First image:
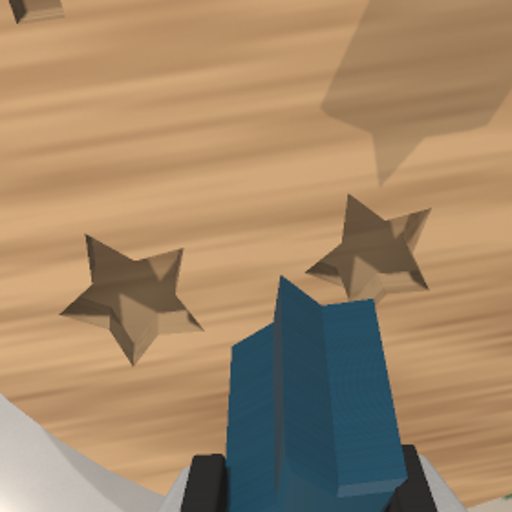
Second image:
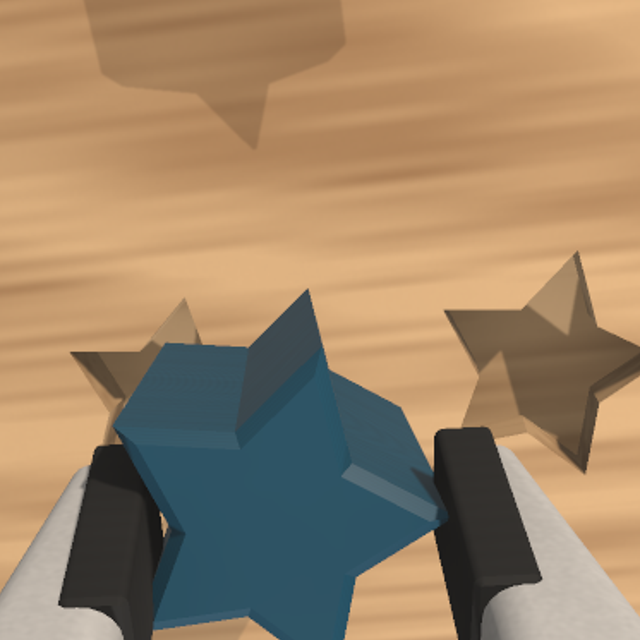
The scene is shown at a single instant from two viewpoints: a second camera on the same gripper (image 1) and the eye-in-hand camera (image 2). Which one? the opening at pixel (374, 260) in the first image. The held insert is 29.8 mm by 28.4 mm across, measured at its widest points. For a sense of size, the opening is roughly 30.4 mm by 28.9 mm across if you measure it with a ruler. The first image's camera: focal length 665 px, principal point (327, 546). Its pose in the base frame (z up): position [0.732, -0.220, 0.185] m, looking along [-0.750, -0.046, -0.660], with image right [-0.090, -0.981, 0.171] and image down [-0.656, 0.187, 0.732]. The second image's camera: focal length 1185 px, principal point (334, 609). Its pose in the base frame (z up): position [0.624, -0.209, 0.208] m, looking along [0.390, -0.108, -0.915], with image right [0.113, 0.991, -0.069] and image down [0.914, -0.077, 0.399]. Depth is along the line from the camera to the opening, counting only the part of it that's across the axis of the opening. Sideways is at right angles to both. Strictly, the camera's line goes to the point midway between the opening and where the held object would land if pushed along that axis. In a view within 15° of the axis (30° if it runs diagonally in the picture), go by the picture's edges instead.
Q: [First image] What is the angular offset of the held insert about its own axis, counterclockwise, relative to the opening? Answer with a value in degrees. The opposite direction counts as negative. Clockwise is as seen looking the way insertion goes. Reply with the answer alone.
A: -4
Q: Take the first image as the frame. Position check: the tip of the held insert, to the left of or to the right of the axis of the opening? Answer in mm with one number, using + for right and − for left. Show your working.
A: Tip at (309, 339), opening at (374, 260)
Gap along the axis ≈ 22.1 mm
Pushed straight in, it lands at (294, 288)
Its miss has a component of 84.7 px left
Scale that way ≈ 4.51 px/mm
Offset = 84.7 / 4.51 = 18.8 mm
Answer: -18.8
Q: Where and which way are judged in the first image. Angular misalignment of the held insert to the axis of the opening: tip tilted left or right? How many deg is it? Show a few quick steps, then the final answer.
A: Tip at (309, 339)
30 mm back along its center line: (316, 437)
If it were straight, that would be at (335, 429)
The difference has a component of 21.1 px left
At about 5.71 px/mm, that's 21.1 / 5.71 = 3.7 mm
Its back end leans asin(3.7 / 30) = 7° that way, so its tip points right
Answer: 7° right
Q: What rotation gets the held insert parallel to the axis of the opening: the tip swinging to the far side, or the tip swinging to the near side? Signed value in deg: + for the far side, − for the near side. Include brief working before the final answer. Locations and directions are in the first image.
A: Tip at (309, 339)
30 mm back along its center line: (316, 437)
If it were straight, that would be at (335, 429)
The difference has a component of 0.9 px to the far side
At about 4.5 px/mm, that's 0.9 / 4.5 = 0.2 mm
Its back end leans asin(0.2 / 30) = 0° that way
Answer: 0
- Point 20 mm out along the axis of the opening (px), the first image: (395, 304)
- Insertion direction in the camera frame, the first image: [-0.17, -0.73, 0.66]
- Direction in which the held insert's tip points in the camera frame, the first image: [-0.06, -0.77, 0.63]
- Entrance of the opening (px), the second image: (168, 407)
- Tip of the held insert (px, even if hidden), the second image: (274, 411)
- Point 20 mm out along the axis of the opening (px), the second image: (137, 444)
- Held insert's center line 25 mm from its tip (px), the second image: (273, 457)
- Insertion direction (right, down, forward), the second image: [0.07, -0.40, 0.91]
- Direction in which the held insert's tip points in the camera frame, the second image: [-0.04, -0.35, 0.94]
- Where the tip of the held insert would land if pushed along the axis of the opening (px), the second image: (292, 373)
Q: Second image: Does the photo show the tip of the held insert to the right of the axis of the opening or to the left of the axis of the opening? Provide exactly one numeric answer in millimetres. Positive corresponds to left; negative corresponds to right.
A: -18.1
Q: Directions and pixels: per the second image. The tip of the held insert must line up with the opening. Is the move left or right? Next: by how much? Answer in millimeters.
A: 18.1 mm left
